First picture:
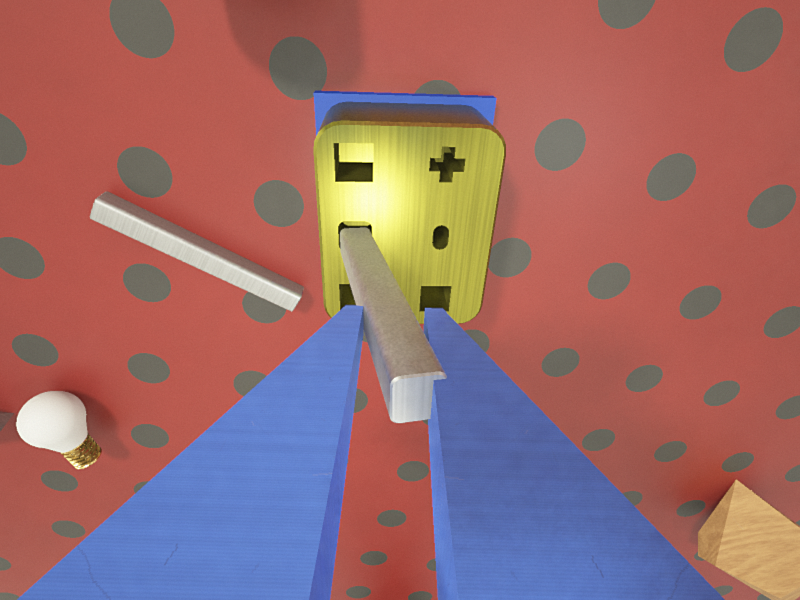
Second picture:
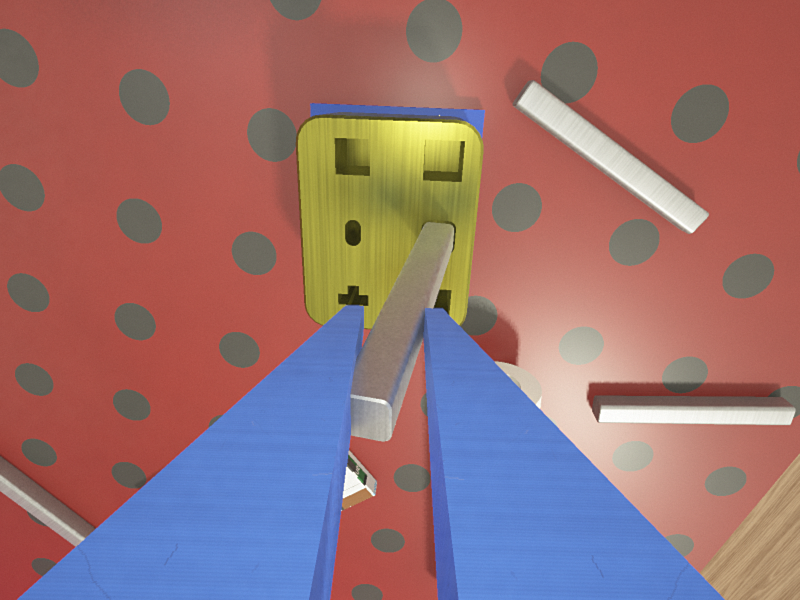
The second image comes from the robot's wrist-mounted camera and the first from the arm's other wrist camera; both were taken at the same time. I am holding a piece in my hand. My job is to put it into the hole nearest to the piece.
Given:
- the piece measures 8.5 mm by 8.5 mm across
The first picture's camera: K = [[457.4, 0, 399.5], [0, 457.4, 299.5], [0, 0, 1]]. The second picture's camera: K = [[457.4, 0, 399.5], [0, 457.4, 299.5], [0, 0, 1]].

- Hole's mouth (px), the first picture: (355, 236)
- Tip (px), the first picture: (355, 242)
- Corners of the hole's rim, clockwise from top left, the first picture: (337, 220), (372, 221), (372, 252), (339, 252)
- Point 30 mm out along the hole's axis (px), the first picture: (351, 292)
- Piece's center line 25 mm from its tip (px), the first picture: (369, 276)
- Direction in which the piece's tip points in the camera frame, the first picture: [-0.21, -0.43, 0.88]
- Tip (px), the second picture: (438, 237)
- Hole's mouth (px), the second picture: (438, 237)
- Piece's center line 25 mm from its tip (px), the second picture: (421, 277)
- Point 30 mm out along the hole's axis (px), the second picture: (439, 274)
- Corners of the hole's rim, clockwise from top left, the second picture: (422, 219), (456, 221), (453, 254), (420, 252)
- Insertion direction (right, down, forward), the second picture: [0.06, -0.40, 0.91]
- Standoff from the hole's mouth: 2 mm
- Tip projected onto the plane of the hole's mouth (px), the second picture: (438, 235)
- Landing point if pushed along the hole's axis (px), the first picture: (355, 239)

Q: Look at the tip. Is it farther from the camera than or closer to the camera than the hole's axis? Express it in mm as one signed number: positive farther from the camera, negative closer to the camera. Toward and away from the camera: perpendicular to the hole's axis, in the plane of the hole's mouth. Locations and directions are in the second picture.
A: -1

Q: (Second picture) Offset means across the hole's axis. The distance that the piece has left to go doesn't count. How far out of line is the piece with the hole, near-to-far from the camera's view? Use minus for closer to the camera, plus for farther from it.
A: -1 mm

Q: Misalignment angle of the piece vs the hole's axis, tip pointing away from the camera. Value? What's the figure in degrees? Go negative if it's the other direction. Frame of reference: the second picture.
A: -6.0
